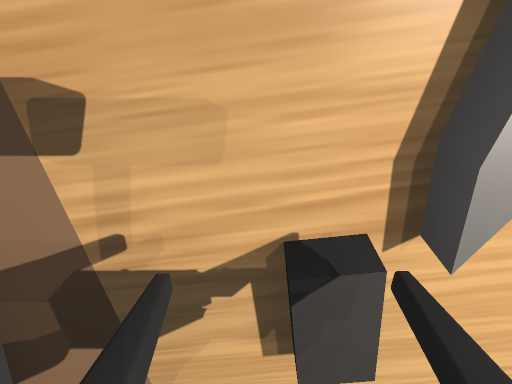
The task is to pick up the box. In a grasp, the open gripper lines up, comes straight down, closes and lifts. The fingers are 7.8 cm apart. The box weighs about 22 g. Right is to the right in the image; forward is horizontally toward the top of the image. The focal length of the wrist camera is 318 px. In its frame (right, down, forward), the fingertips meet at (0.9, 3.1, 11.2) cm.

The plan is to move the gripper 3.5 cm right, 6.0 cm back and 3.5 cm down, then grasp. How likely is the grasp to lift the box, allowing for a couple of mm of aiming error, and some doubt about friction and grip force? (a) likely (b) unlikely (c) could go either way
a

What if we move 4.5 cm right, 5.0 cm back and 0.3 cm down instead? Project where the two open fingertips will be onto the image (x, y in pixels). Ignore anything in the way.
(290, 360) and (468, 358)

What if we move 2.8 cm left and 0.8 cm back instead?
(96, 300) and (311, 298)

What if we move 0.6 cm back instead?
(173, 294) and (389, 292)

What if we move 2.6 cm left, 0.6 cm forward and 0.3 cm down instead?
(96, 264) and (320, 262)

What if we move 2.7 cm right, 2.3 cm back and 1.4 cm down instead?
(248, 296) and (430, 295)

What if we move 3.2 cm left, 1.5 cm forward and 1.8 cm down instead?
(91, 217) and (298, 215)
